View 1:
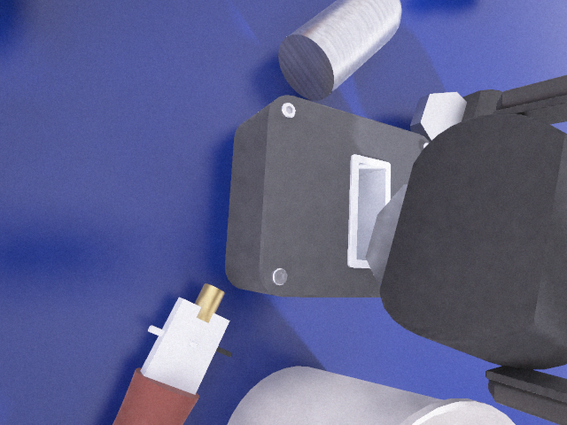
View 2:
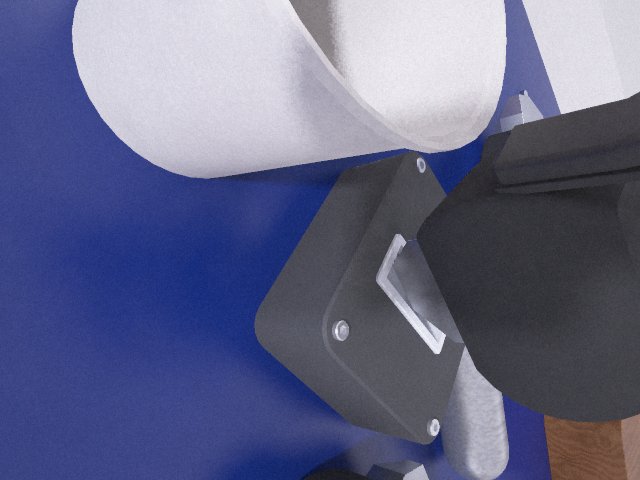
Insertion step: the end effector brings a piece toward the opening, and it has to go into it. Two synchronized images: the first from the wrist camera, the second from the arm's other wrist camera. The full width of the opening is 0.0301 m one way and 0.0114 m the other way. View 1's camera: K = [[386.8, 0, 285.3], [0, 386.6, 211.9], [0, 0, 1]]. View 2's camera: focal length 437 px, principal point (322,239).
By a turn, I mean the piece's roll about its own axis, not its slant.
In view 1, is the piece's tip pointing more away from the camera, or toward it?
Away
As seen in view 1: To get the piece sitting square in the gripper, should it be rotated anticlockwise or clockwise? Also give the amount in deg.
Anticlockwise, 16°
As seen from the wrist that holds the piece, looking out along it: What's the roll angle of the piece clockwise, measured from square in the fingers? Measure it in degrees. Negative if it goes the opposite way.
+16
